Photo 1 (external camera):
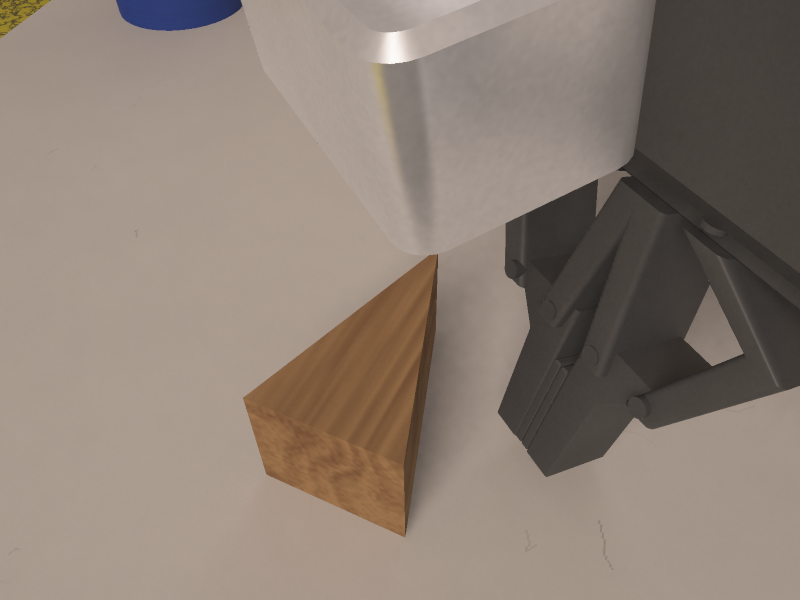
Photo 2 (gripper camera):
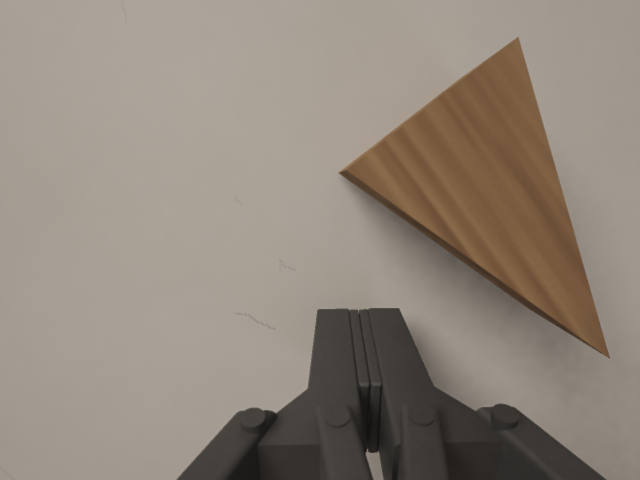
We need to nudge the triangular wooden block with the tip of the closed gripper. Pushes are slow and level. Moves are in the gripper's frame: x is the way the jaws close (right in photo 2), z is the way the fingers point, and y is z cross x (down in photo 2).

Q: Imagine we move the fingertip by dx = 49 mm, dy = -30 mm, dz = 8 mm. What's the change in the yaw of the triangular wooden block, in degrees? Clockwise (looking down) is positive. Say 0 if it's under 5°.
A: -50

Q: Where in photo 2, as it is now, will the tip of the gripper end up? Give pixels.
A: (542, 225)
